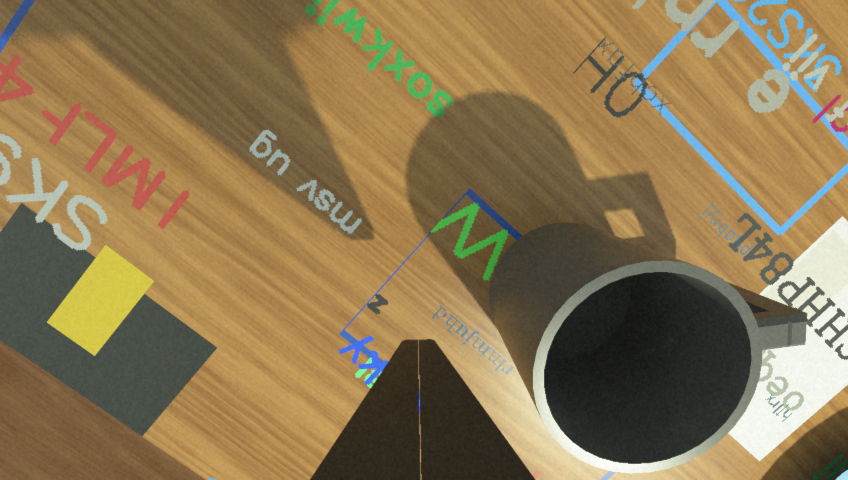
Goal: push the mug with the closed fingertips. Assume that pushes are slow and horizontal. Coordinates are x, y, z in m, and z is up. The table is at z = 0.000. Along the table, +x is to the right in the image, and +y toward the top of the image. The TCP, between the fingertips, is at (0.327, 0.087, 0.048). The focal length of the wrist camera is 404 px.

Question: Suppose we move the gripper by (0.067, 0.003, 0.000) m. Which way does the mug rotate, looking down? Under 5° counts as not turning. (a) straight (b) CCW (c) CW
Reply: a

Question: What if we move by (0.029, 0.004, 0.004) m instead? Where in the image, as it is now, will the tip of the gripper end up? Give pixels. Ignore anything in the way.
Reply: (494, 337)

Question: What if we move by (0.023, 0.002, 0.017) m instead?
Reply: (483, 359)

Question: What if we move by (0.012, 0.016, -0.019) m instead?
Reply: (445, 289)

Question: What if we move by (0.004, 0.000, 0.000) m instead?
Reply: (428, 343)
